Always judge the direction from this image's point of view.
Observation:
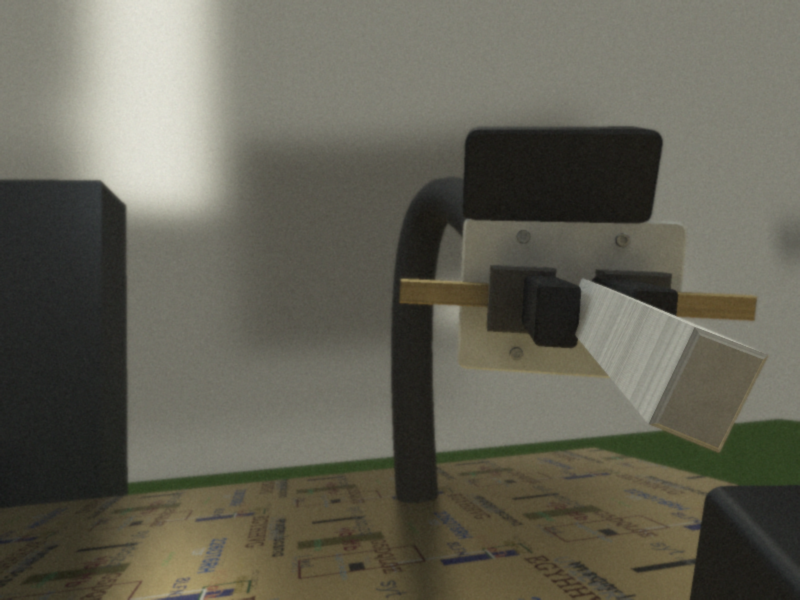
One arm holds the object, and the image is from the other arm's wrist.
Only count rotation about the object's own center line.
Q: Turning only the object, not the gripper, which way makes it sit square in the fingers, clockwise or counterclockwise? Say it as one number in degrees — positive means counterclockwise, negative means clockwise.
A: 19
